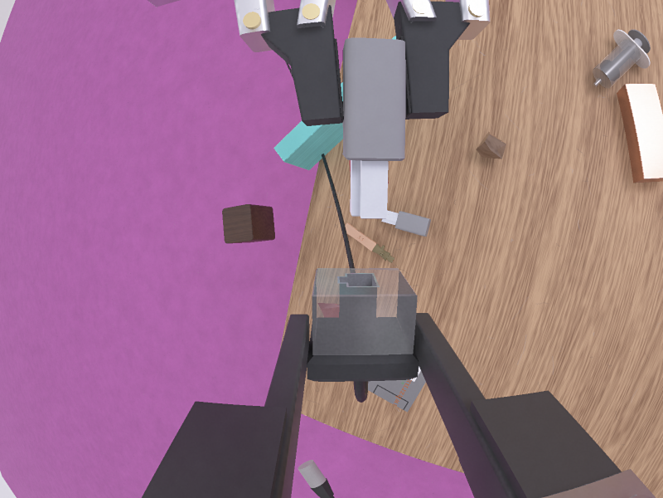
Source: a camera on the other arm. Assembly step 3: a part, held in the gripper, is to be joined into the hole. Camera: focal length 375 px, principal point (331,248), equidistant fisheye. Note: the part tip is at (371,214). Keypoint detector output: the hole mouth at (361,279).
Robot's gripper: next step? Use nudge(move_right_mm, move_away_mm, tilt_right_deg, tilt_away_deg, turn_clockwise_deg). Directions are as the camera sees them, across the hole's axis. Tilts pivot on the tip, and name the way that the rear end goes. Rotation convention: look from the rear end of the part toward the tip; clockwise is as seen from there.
nudge(-2.4, -3.3, 0, 6, 1)
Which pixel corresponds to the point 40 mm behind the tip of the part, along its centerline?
(372,64)
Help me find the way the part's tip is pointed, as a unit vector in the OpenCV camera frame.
[0.00, 0.95, 0.30]
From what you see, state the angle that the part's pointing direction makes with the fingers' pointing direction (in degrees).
7 degrees
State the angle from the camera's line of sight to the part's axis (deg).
78 degrees
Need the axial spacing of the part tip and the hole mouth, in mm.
17.4 mm
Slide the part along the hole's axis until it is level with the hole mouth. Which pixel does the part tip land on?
(369,276)
